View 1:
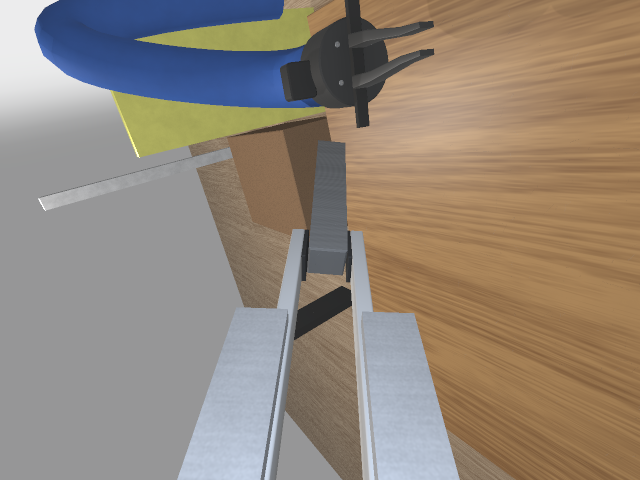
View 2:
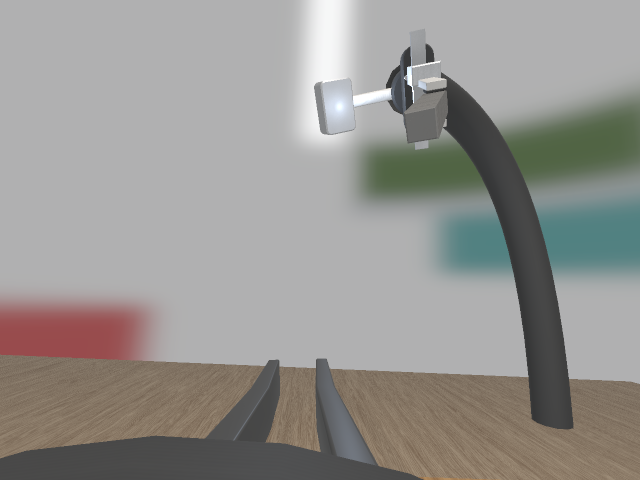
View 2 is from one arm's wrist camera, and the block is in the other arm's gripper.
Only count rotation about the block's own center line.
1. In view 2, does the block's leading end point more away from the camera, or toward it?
Toward

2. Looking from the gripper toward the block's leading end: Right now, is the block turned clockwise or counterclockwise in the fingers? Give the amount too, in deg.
Clockwise, 4°

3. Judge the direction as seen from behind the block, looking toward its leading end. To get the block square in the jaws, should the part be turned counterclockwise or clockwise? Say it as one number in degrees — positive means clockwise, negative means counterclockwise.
-4
